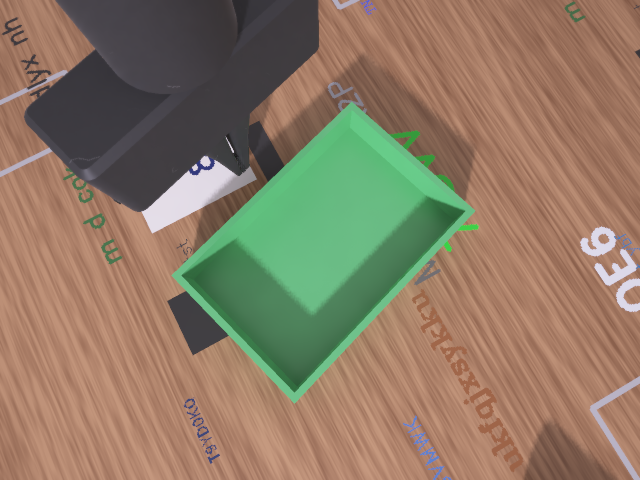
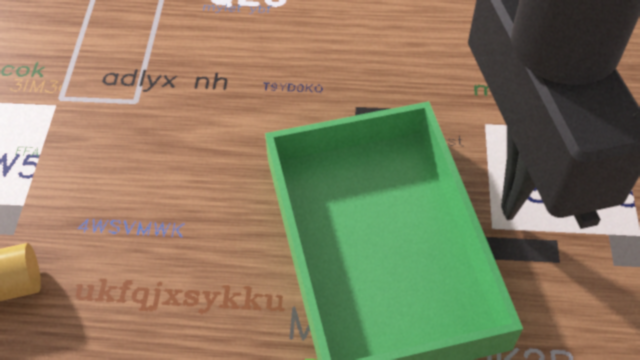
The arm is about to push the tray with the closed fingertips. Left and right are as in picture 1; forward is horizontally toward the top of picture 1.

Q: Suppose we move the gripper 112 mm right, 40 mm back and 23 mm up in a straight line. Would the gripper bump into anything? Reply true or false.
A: true
